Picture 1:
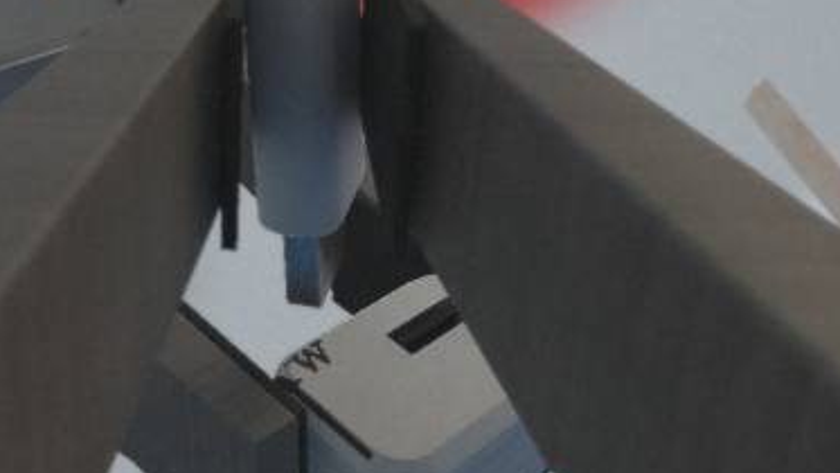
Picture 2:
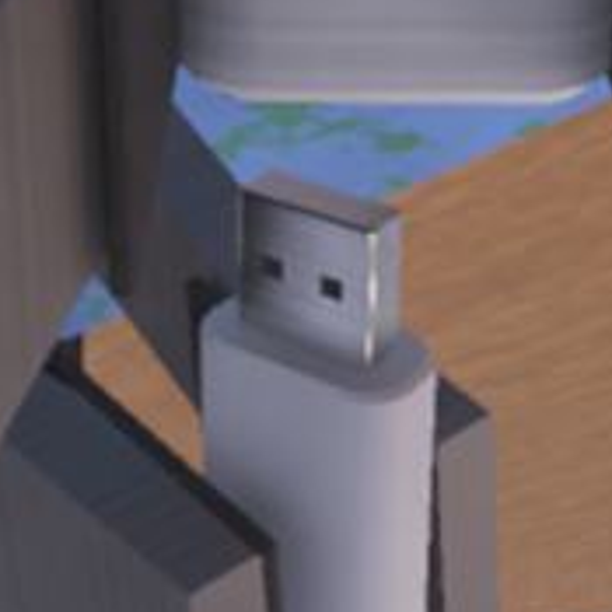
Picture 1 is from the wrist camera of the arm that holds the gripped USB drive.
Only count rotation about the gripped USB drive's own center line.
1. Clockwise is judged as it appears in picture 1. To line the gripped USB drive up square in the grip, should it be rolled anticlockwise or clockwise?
anticlockwise
